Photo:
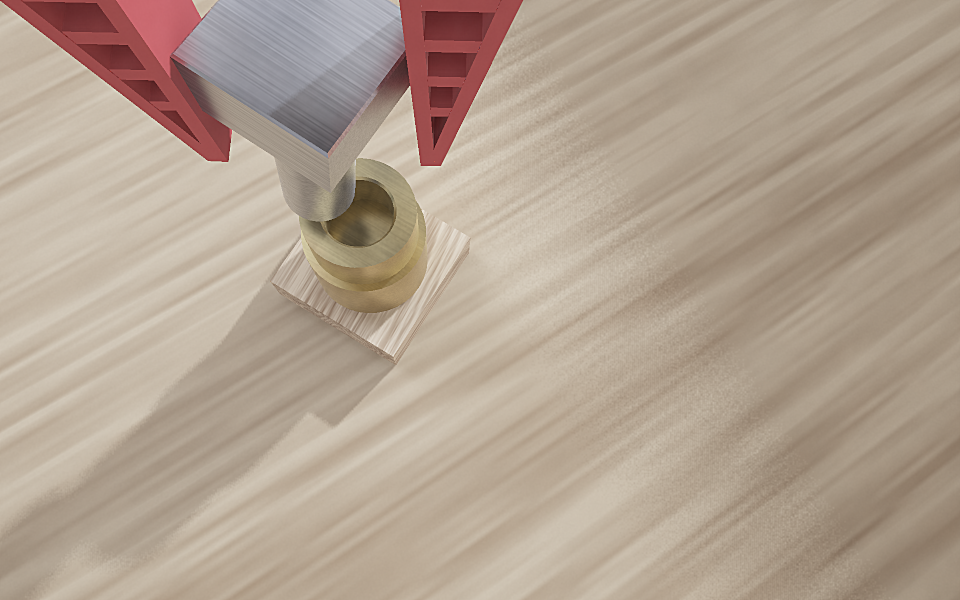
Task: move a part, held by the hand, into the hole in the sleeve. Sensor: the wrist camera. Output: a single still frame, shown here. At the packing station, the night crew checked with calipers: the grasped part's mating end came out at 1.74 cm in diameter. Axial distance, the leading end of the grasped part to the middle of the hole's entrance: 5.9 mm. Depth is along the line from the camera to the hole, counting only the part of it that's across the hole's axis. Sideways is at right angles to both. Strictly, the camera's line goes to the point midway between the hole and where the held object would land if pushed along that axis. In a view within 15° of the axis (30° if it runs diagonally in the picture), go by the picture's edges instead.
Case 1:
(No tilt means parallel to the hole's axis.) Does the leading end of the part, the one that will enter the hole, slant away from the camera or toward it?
away
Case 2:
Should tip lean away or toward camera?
toward
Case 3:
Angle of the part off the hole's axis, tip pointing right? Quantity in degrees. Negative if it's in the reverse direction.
-6
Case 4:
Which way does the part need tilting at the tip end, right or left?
Right
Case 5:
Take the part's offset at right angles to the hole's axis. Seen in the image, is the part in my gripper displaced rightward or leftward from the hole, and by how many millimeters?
Leftward, 7.1 mm
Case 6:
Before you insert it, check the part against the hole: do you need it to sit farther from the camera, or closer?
Closer
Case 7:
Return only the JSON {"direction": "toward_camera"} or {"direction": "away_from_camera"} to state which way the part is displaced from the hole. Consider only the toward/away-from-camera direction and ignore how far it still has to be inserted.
{"direction": "away_from_camera"}
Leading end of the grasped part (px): (319, 187)
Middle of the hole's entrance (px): (358, 211)
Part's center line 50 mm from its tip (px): (308, 85)
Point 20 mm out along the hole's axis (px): (348, 178)
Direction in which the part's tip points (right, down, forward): [-0.17, 0.22, 0.96]
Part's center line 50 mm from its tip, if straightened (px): (274, 73)
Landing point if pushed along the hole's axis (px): (322, 197)
